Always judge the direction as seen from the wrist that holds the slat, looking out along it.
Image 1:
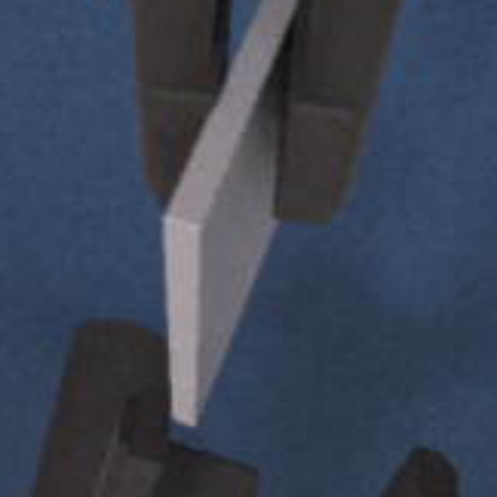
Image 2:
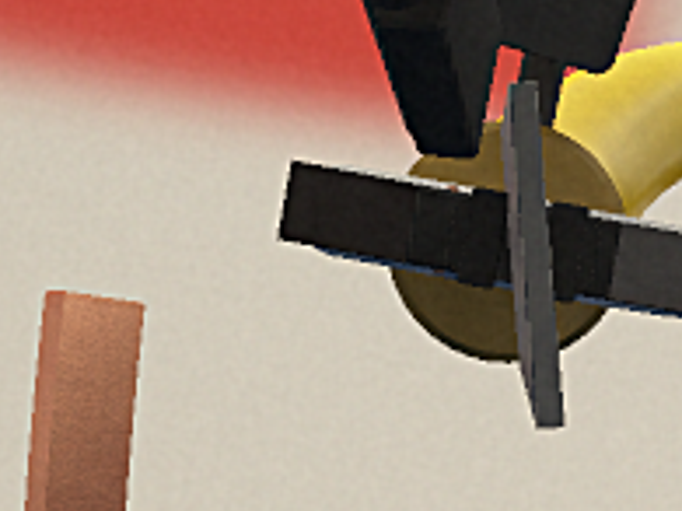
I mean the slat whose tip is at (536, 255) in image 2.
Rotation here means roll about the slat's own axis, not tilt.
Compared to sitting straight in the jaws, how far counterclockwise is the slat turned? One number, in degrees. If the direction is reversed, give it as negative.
-15
